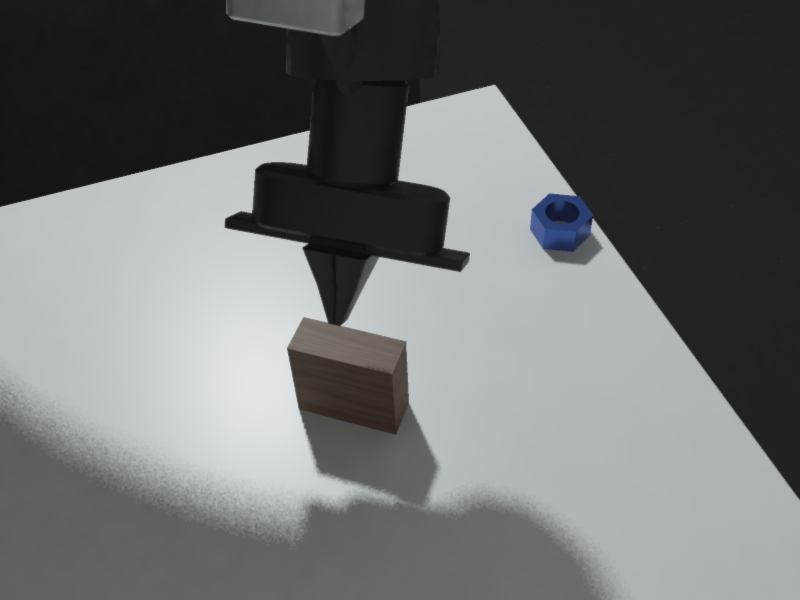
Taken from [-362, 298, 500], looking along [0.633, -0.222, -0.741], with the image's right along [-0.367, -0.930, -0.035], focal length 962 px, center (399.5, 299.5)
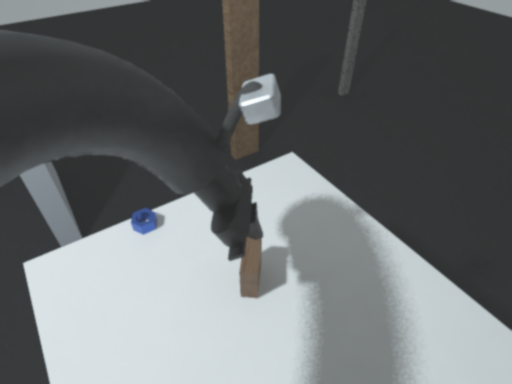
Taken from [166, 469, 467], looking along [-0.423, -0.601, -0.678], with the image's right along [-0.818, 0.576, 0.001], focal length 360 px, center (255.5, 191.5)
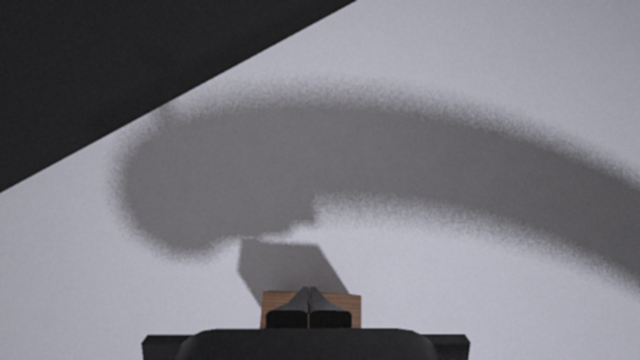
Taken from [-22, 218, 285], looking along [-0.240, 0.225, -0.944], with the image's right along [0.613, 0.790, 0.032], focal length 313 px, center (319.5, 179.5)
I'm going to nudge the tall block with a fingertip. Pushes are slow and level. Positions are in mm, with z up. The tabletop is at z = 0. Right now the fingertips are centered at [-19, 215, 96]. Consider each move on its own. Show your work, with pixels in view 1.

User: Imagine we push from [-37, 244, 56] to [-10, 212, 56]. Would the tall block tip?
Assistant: Center of mass: [350, 376]
Path: [305, 405] to [343, 354]
The push is 56 mm up, and the edge of the base is 14 mm past the center of mass.
Tipping takes table friction over about 0.2, and most tables have more.
Answer: Yes.

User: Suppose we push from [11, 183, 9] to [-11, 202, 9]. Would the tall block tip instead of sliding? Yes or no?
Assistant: Center of mass: [350, 376]
Path: [380, 362] to [364, 397]
The push is 9 mm up, and the edge of the base is 14 mm past the center of mass.
Tipping takes table friction over about 1.6, and most tables have less.
Answer: No
